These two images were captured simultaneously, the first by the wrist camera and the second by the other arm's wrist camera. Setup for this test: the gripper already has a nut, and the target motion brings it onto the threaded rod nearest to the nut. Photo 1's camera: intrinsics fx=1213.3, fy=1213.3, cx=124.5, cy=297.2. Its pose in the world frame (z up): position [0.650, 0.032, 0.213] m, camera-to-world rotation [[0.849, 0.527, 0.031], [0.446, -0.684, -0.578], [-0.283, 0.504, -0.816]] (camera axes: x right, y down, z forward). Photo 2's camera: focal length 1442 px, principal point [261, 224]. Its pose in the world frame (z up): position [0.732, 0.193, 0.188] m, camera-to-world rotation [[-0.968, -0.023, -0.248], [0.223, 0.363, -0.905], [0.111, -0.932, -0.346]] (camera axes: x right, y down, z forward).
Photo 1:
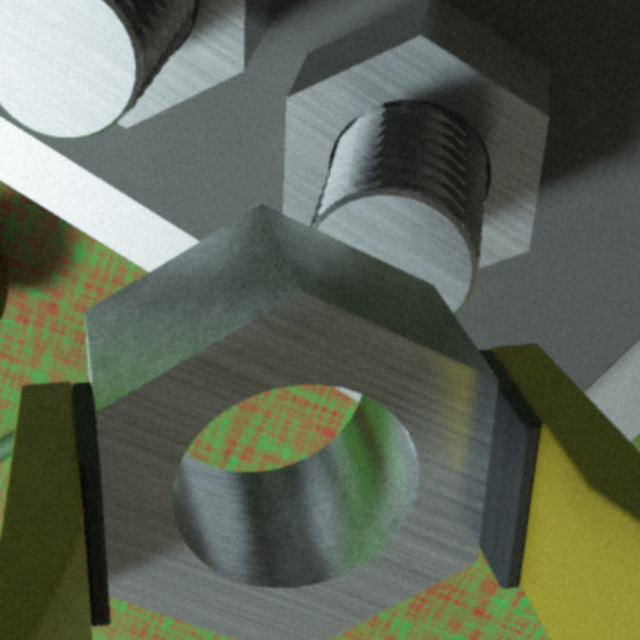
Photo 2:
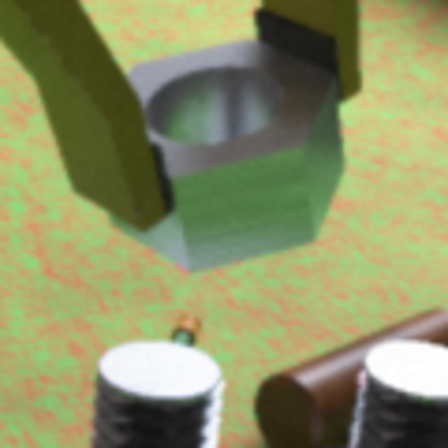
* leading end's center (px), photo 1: [259, 383]
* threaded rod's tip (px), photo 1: [387, 268]
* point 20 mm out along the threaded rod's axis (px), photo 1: [369, 349]
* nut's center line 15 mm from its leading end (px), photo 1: [285, 459]
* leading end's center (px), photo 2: [229, 197]
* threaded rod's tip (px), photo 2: [159, 368]
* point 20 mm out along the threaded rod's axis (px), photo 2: [169, 269]
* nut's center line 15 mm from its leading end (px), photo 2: [217, 129]
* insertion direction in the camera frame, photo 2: [-0.11, 0.93, 0.35]
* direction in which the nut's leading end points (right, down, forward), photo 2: [0.12, 0.79, 0.60]
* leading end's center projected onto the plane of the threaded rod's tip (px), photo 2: [211, 359]
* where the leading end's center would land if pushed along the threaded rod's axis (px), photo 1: [305, 246]

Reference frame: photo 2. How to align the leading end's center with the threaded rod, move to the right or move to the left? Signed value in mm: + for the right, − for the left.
-9.5

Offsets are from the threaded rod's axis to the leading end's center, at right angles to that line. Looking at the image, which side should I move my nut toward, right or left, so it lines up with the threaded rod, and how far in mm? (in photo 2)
Left, 9.5 mm

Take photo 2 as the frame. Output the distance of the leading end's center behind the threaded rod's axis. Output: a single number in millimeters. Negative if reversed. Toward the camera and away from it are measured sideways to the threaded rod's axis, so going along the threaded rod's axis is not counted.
6.0

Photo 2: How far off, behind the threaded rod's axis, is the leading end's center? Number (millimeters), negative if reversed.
6.0

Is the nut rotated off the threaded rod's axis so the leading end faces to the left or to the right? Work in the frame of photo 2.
right

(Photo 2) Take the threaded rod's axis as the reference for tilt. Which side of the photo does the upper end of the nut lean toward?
The left.

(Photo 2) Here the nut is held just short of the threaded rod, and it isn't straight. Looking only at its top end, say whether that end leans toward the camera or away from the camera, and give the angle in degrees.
Toward the camera, 17°

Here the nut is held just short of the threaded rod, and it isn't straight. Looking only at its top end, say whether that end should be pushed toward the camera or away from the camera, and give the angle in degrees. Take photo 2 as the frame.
Away from the camera, 17°
